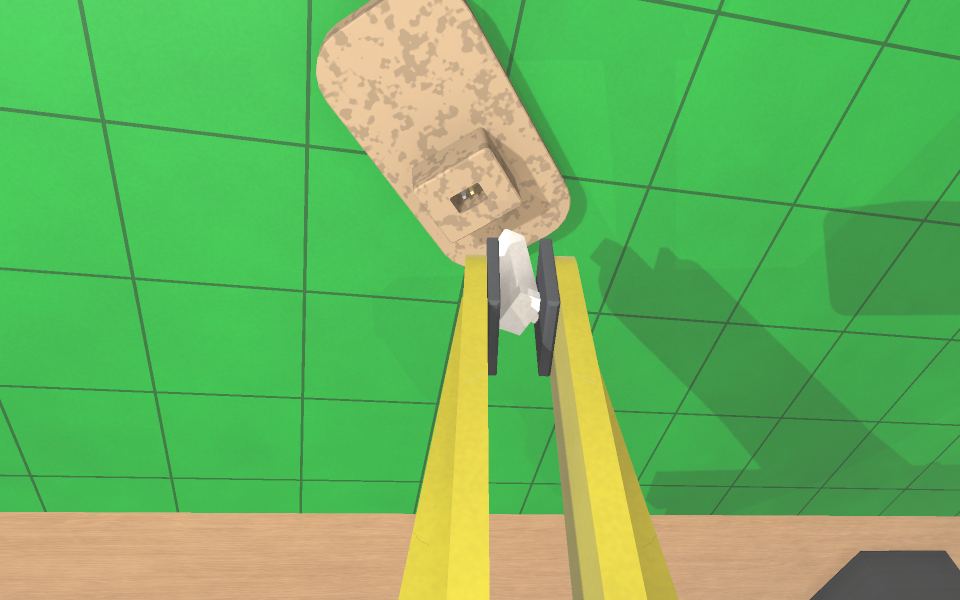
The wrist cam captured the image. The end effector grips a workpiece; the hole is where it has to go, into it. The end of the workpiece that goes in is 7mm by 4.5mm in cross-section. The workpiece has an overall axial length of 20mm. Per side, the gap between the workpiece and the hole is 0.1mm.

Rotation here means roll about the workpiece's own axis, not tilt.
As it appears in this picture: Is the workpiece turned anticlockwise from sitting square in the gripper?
no

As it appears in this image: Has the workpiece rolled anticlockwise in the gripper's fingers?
no

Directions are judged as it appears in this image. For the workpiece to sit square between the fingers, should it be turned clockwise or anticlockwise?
anticlockwise

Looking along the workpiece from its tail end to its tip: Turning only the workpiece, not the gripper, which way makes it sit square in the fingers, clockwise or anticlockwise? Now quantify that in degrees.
28° anticlockwise
